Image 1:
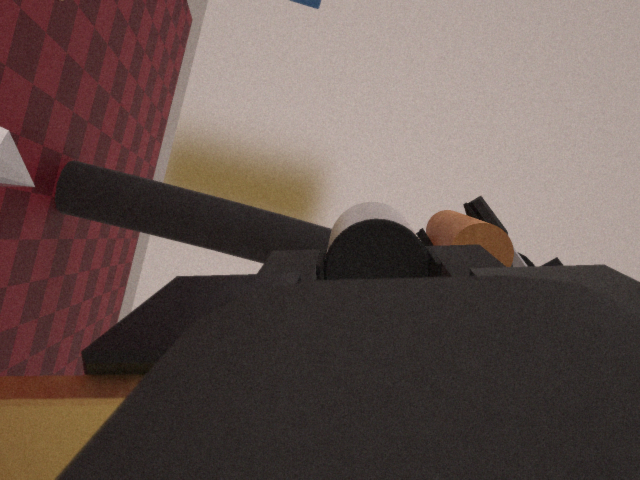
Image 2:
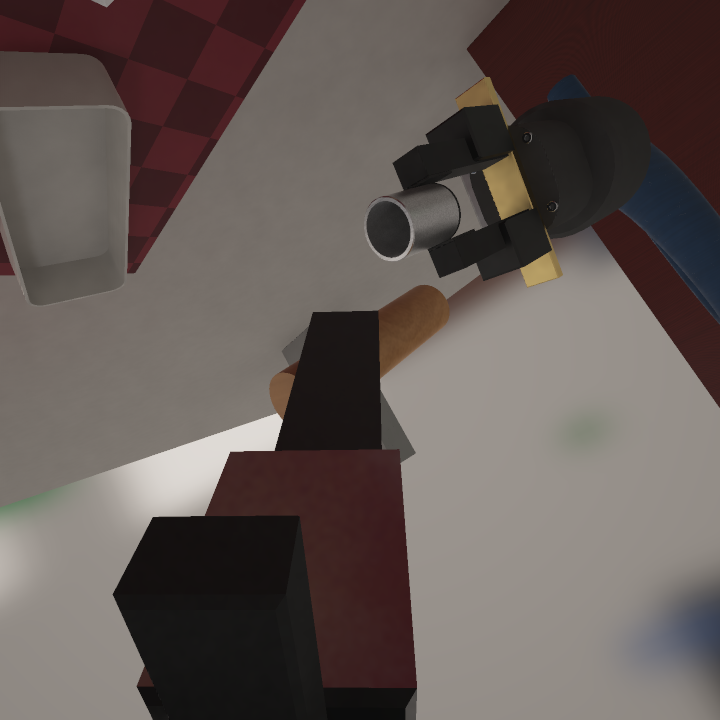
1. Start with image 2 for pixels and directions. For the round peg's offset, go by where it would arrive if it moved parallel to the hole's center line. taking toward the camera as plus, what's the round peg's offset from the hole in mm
+4.7 mm

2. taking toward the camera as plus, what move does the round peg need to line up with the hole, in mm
-4.7 mm

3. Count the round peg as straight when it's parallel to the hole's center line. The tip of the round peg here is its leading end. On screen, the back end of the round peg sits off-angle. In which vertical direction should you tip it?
Up

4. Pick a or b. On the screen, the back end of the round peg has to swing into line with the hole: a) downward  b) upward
b

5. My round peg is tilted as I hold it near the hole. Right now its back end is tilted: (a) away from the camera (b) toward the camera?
b

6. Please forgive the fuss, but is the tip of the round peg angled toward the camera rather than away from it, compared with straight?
No

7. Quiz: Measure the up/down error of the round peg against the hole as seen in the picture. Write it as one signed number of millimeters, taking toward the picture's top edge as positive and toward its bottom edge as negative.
-32.4 mm

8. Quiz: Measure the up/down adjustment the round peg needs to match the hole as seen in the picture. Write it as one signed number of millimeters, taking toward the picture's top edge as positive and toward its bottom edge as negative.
+32.4 mm
